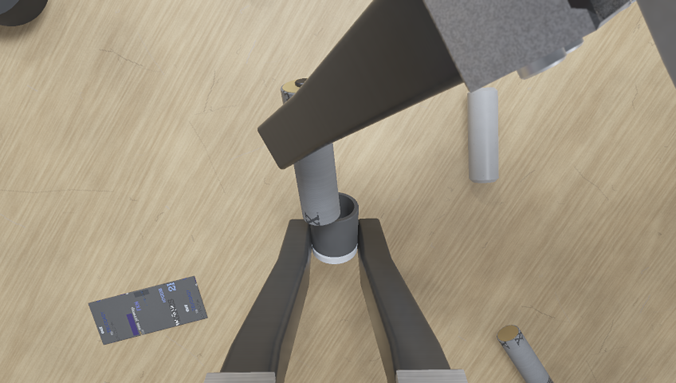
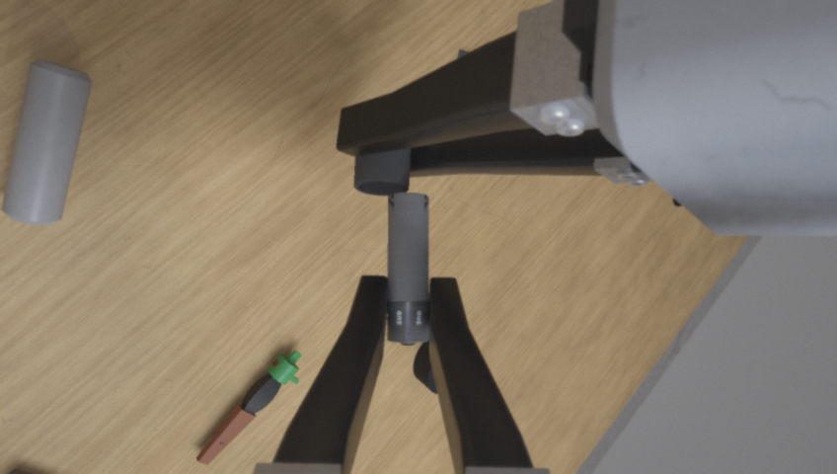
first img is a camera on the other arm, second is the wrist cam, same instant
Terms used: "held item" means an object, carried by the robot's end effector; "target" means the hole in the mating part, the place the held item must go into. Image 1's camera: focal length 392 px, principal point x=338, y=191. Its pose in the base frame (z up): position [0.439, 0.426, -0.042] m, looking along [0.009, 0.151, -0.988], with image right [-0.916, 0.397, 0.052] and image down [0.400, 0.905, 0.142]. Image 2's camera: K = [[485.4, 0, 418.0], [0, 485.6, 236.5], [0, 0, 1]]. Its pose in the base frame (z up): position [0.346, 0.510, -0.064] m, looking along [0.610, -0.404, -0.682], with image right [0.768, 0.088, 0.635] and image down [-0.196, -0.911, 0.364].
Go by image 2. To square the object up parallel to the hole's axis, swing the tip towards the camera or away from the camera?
Away
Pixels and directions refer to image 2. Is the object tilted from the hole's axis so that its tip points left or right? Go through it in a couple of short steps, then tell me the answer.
Tip at x=408, y=195
50 mm back along its center line: x=407, y=340
If it were straight, that would be at x=404, y=341
The difference has a component of 4.4 px right
At about 2.98 px/mm, that's 4.4 / 2.98 = 1.5 mm
Its rear end leans asin(1.5 / 50) = 2° that way, so its tip points left
Final answer: Left
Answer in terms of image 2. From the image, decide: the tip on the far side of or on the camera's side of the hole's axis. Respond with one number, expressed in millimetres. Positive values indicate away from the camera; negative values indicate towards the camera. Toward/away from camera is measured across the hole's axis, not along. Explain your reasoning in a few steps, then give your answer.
Image 2: tip at x=408, y=195, hole at x=381, y=188
Image 1: tip at x=321, y=214, hole at x=334, y=206
Let g be the gap along the axis, d the offset away from image 2's camera, and s the offset to the right in image 2
s ≈ 9.6 mm
In image 2 it looks 2.0 mm out along the axis: 0.96 g + 0.28 d - 0.01 s = 2.0
In image 1 it looks -4.8 mm across the axis (right is positive): -0.73 d - 0.69 s = -4.8
Solving: g = 2.9 mm, d = -2.5 mm
Final answer: -2.5
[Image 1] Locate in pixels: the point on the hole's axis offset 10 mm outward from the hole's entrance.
x=333, y=185
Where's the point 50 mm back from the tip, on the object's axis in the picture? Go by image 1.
x=303, y=84
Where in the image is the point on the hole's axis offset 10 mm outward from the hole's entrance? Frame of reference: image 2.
x=380, y=216
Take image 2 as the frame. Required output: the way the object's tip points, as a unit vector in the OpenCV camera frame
[0.00, -1.00, 0.10]
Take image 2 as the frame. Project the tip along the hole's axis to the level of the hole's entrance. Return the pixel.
x=408, y=187
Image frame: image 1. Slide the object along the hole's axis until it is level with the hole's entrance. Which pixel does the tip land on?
x=321, y=220
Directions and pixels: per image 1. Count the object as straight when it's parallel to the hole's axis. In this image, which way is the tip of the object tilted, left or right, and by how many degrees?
Right, 5 degrees
